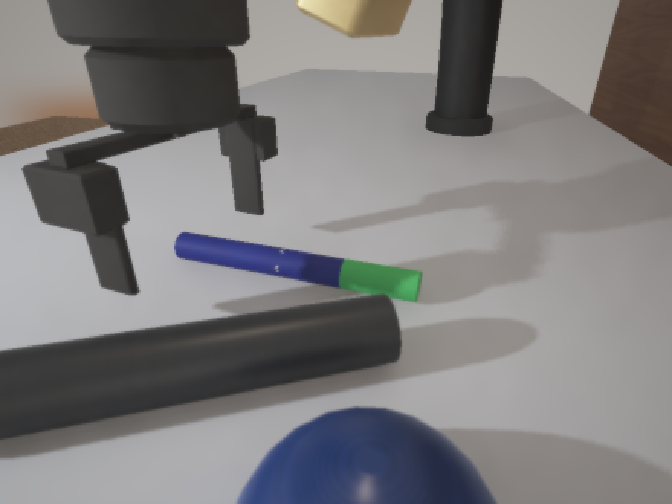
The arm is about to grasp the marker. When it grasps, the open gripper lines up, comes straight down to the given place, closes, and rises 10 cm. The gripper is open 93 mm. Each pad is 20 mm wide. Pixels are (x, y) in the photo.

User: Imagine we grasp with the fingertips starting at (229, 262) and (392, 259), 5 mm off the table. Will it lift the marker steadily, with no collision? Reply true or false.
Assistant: false
